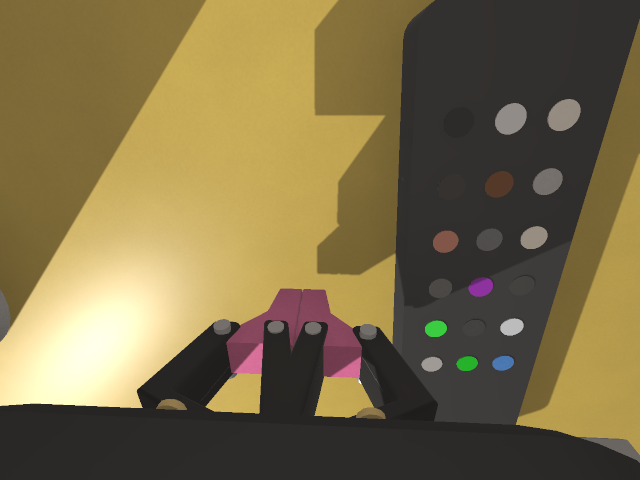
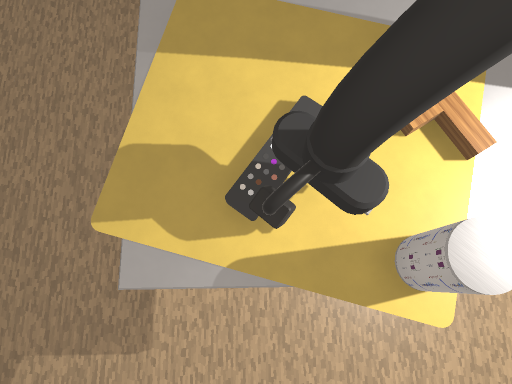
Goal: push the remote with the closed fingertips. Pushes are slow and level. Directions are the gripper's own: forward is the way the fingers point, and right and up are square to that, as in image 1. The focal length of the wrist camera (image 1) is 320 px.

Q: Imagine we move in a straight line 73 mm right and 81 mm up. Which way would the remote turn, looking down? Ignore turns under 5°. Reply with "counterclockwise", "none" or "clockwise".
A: clockwise

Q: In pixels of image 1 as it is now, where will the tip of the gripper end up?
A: (614, 25)
